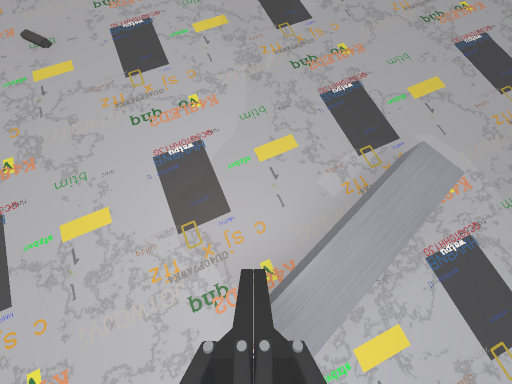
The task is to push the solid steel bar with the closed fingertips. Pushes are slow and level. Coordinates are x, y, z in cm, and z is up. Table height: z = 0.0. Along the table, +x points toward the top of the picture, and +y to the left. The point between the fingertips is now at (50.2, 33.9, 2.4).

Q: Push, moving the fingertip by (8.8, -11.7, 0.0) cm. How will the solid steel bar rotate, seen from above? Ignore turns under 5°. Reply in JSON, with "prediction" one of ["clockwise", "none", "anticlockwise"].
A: {"prediction": "none"}

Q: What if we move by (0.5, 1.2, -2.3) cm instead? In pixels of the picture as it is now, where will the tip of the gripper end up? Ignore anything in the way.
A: (238, 269)

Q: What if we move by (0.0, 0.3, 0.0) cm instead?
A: (248, 280)

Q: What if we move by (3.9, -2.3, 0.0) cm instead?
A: (283, 226)

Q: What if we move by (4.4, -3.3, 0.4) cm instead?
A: (297, 218)
